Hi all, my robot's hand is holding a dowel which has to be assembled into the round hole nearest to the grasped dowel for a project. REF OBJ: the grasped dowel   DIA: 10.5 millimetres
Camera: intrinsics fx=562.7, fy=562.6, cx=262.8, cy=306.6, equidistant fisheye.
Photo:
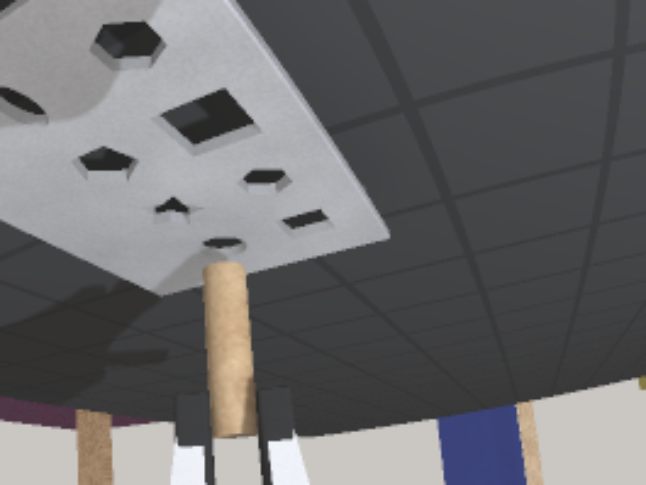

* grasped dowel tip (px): [224, 270]
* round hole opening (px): [222, 247]
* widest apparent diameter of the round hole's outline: 49 px
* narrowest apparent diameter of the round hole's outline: 20 px
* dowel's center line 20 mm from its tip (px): [229, 349]
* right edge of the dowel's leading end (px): [245, 268]
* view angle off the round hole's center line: 65°
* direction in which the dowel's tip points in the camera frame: [-0.08, -0.95, 0.31]
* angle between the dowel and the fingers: 20°
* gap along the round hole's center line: 6.2 mm
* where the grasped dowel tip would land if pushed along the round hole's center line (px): [222, 247]
